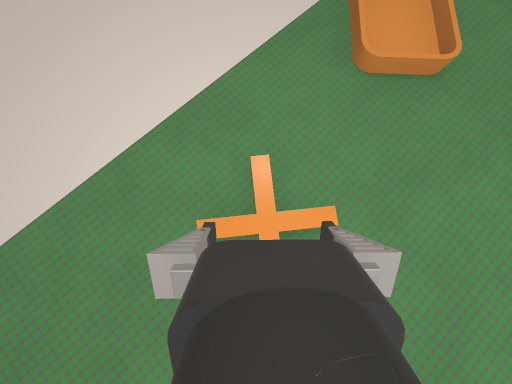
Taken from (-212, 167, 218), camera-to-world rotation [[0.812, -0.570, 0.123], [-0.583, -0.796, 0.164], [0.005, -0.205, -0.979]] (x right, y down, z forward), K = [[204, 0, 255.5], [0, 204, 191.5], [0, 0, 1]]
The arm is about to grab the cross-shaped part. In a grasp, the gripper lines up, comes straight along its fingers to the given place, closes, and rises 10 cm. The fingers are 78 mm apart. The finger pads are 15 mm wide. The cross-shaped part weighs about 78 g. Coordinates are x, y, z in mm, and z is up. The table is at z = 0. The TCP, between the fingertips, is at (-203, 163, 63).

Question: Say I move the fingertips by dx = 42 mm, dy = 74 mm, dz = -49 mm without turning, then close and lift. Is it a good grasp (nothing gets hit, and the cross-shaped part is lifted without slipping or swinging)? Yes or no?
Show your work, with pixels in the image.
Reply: Open fingertips: (219, 151) and (293, 151)
Their height above the table: 14 mm
Way in: clear.
The fingers overlap it by 8 mm from their tips.
Width at the pads: 19 mm
Once gripped, the pads press on it about 5° from head-on.
Weight: about 78 g
Center of mass: (267, 223)
The pads can hold that.
Answer: Yes
